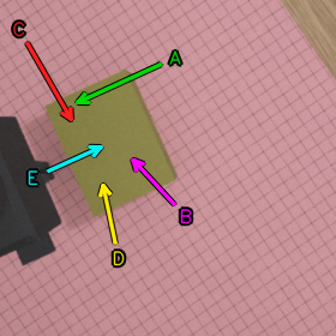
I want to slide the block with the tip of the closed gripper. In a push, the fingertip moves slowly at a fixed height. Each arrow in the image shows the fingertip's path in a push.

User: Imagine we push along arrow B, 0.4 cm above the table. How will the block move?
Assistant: It slides along with almost no turn.
